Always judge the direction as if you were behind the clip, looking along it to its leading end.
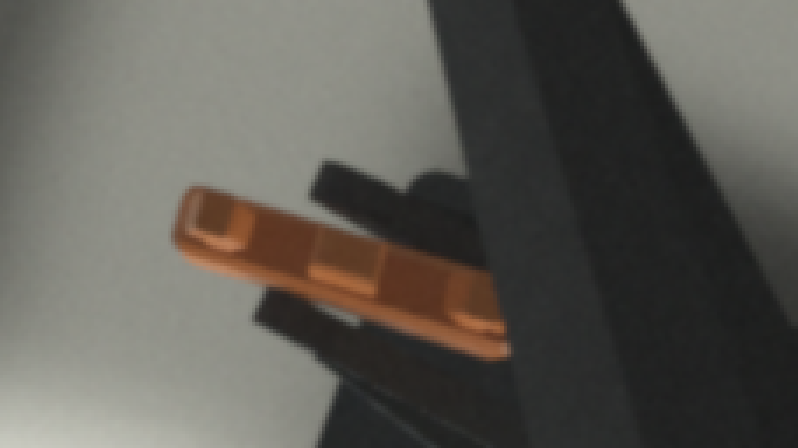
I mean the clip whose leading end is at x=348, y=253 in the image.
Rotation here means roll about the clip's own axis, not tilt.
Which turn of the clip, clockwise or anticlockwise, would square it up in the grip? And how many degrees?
Anticlockwise, 9°
